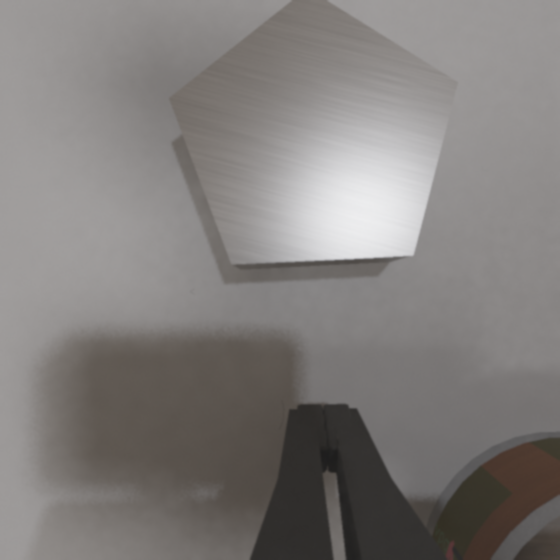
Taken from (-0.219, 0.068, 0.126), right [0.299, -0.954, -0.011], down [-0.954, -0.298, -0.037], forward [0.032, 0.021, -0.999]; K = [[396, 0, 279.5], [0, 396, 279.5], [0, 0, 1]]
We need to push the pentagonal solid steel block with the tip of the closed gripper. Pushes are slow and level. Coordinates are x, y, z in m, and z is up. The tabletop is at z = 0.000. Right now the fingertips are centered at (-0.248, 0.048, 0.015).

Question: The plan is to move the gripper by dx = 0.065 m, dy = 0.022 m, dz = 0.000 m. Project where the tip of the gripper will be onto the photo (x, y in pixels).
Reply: (315, 168)

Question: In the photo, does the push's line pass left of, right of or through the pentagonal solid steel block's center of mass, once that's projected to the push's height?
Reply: Through it

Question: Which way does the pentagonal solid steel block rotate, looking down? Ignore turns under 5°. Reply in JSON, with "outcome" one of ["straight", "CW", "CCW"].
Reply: {"outcome": "straight"}

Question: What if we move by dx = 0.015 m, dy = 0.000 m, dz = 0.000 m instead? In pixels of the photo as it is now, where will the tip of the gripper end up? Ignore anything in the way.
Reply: (338, 364)

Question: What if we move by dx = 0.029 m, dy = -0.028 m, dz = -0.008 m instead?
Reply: (437, 342)
